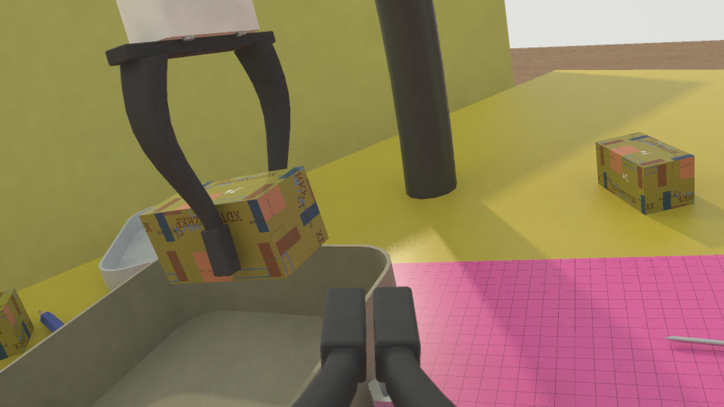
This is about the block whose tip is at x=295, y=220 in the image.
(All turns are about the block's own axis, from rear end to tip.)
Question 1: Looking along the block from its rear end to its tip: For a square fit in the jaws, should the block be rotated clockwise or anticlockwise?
anticlockwise
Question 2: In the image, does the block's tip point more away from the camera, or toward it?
toward
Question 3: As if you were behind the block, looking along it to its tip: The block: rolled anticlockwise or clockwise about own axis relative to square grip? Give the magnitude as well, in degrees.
7° clockwise
